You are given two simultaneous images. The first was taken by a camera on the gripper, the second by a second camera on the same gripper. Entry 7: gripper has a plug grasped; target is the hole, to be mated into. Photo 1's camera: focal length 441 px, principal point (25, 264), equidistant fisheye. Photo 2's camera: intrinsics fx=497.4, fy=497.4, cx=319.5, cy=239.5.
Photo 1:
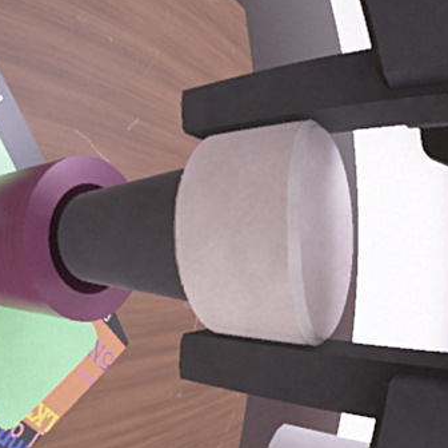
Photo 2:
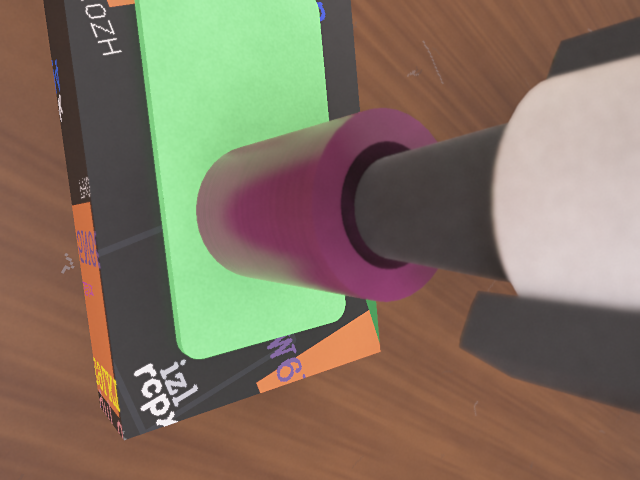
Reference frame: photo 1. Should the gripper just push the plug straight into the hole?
Yes. It's lined up and straight, so slide it straight in.
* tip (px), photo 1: (92, 237)
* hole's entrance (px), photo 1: (92, 238)
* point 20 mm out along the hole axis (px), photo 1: (182, 237)
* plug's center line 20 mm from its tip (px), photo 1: (183, 234)
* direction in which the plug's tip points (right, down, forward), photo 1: [-0.57, -0.03, 0.82]
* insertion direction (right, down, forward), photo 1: [-0.57, -0.03, 0.82]
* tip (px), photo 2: (394, 207)
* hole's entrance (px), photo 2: (391, 205)
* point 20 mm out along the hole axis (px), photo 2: (501, 200)
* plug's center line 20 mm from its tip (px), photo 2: (505, 203)
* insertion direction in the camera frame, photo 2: [-0.57, -0.02, 0.82]
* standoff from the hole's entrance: 0.4 mm
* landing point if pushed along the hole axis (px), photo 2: (392, 208)
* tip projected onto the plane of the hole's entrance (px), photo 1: (90, 237)
